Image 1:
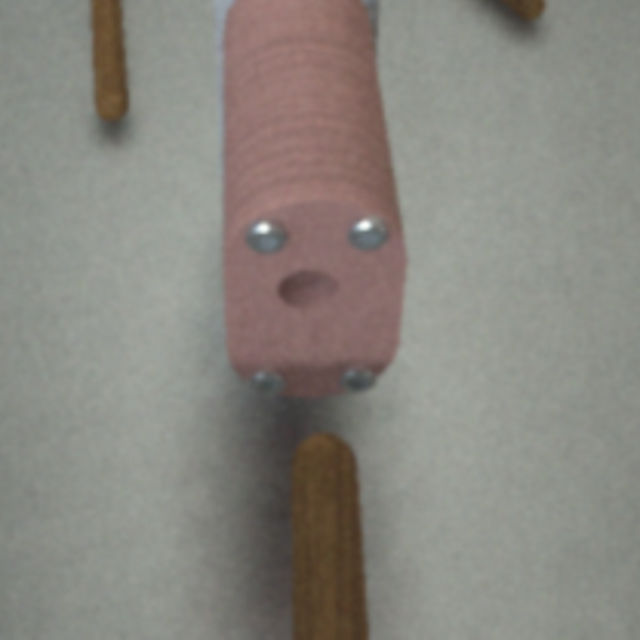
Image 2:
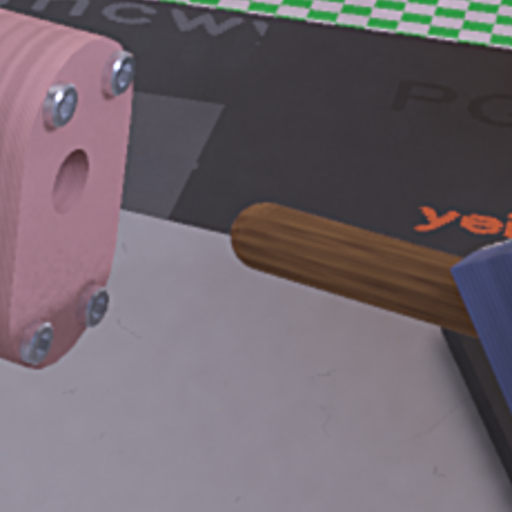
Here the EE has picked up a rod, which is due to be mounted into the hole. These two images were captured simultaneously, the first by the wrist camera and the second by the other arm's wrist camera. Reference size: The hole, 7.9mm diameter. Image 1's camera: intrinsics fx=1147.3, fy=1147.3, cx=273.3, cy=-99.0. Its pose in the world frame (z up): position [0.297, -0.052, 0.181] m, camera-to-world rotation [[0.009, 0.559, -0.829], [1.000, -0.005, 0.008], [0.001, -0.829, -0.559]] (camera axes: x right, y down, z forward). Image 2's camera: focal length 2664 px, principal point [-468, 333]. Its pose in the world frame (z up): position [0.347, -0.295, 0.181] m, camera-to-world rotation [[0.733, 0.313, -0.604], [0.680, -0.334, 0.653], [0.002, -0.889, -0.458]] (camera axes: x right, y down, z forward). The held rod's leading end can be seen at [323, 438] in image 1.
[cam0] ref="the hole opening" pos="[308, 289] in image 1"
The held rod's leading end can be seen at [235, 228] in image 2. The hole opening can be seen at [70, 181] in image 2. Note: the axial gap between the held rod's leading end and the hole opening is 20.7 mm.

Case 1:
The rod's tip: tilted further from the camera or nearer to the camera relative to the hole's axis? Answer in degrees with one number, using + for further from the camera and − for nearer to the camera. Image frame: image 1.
1.8

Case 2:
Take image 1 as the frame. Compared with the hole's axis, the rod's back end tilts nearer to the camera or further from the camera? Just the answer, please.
Nearer

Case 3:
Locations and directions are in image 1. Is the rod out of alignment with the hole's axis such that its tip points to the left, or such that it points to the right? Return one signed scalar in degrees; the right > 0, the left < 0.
1.9

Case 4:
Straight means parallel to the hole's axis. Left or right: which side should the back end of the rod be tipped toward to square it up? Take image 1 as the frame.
Right

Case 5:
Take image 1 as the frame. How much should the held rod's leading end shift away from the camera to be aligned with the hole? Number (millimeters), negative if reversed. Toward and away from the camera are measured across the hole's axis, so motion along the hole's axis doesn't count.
0

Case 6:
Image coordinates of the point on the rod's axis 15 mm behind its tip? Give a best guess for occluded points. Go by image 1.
[328, 572]

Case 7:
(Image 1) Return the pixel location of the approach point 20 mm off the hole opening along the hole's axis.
[318, 434]

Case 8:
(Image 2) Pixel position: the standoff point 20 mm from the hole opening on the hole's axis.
[227, 230]

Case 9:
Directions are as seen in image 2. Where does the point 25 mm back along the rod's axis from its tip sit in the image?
[447, 291]

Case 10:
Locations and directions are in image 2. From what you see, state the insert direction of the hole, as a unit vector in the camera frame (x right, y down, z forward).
[-0.75, -0.30, 0.59]

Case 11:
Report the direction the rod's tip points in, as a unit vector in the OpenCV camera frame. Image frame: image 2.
[-0.73, -0.29, 0.62]

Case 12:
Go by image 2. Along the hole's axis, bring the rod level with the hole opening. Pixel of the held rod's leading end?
[73, 177]

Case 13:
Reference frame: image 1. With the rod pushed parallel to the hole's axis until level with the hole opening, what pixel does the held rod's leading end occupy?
[312, 287]
